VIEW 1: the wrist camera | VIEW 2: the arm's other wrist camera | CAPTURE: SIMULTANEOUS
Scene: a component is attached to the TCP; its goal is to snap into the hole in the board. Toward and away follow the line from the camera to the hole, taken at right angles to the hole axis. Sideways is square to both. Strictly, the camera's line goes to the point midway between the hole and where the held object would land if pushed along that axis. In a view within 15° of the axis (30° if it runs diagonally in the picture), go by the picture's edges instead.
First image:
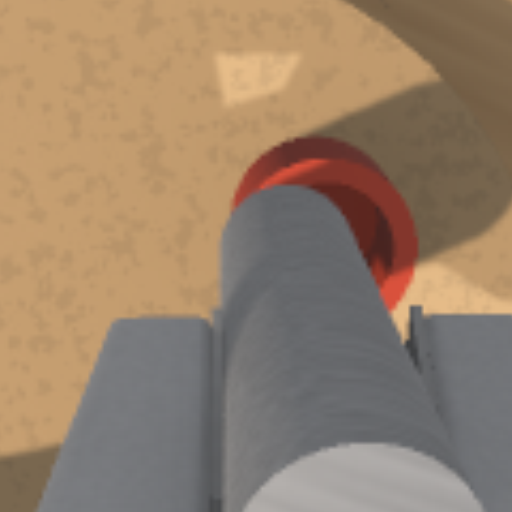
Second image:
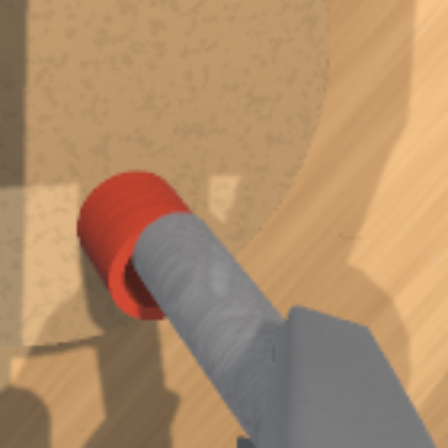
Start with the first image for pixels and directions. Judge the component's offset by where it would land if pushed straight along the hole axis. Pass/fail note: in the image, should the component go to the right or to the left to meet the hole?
To the right
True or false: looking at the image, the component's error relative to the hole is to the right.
False
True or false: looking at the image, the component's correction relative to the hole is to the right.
True
